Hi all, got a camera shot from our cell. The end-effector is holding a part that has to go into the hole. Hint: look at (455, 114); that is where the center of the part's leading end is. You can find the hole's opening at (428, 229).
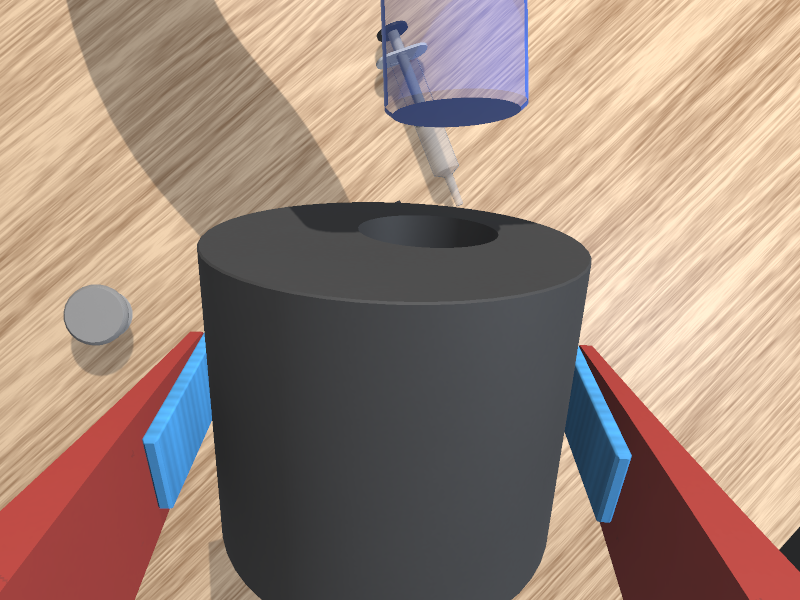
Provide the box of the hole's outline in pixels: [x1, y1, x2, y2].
[358, 215, 498, 247]
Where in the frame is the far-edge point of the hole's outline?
(429, 215)
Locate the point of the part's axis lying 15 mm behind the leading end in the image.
(453, 22)
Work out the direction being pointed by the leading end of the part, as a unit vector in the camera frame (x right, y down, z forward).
[0.03, 0.99, 0.10]
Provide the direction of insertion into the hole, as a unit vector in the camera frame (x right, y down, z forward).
[-0.04, 0.94, 0.34]
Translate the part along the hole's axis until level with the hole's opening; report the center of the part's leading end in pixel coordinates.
(447, 233)
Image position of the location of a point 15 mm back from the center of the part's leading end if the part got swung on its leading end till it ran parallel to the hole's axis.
(462, 16)
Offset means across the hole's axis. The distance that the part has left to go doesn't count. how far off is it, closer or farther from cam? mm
closer, 1.8 mm
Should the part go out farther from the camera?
Yes
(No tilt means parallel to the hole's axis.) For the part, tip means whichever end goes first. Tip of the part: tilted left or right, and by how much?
Right by 5°
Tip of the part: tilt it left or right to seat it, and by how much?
Left by 5°
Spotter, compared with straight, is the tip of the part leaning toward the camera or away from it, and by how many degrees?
Toward the camera, 14°
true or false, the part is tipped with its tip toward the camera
true
